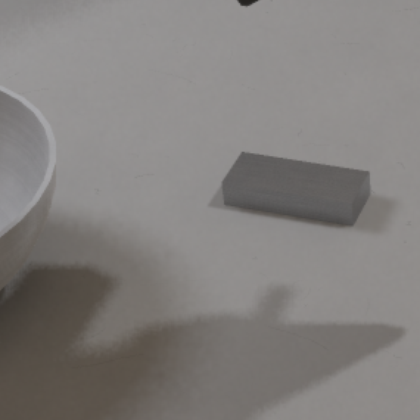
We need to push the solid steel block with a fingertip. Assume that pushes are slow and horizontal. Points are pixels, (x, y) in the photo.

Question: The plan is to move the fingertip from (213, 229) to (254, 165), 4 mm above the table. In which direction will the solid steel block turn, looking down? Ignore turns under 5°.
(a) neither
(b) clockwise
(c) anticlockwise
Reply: b

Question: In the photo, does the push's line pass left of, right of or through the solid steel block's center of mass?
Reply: Left of it

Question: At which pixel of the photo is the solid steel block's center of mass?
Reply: (296, 188)

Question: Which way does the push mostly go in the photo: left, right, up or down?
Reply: up
